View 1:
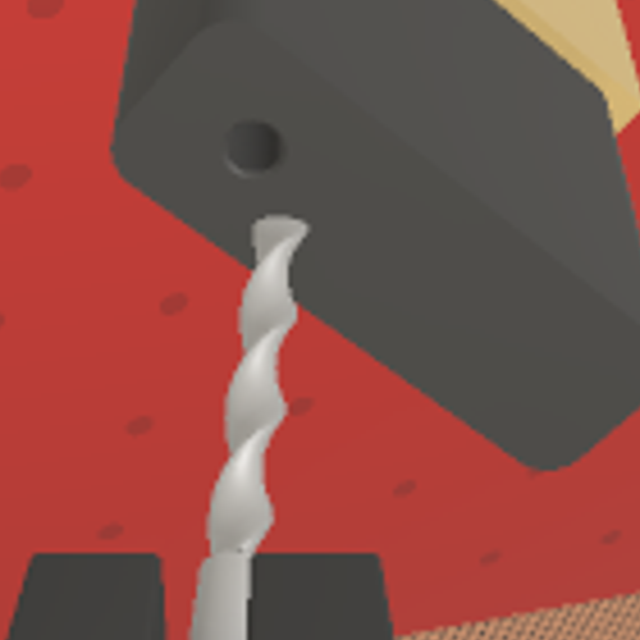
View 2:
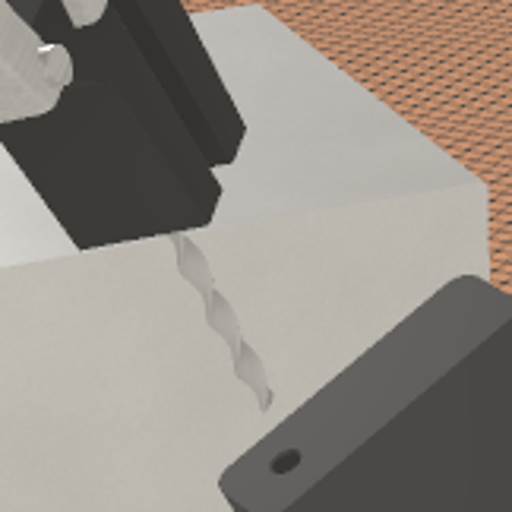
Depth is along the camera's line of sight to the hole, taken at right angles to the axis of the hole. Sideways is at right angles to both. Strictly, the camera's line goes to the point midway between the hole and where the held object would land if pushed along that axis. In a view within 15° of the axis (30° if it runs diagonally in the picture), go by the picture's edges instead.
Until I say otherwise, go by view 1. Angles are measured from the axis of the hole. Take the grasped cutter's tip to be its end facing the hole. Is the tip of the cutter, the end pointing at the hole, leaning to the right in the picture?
Yes

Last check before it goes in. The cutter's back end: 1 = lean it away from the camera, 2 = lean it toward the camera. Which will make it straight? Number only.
2

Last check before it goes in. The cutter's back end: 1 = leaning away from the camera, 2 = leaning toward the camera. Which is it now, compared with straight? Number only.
1

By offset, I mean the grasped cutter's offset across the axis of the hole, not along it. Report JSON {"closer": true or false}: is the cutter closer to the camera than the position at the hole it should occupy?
{"closer": false}

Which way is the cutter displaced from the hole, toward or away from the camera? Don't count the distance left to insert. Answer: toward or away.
away

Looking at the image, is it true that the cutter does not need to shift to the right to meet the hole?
Yes

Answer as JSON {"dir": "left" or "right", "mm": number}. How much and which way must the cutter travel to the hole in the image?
{"dir": "left", "mm": 2.1}

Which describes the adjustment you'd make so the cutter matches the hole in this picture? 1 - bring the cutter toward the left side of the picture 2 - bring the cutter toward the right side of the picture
1
